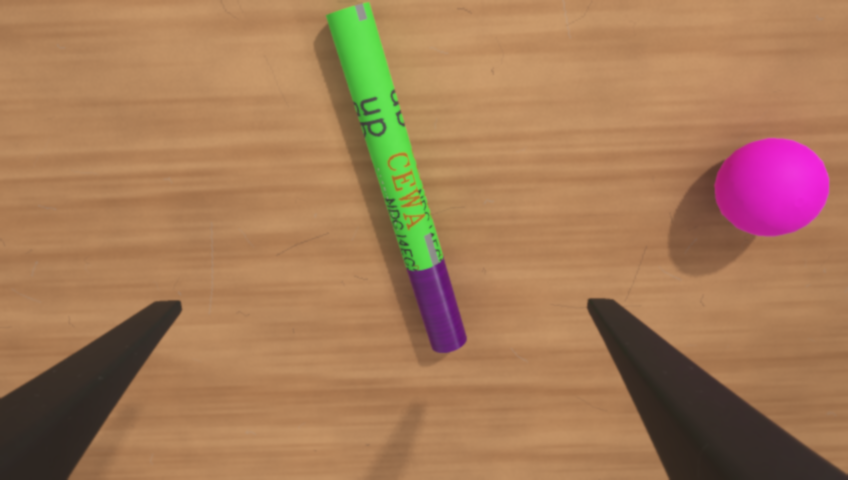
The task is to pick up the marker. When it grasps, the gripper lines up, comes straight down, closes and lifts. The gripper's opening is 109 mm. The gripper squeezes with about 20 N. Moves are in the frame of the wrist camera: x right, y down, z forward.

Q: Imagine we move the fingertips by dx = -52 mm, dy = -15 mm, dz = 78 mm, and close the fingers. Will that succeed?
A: No

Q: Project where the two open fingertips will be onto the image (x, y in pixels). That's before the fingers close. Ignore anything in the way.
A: [135, 246] and [404, 245]
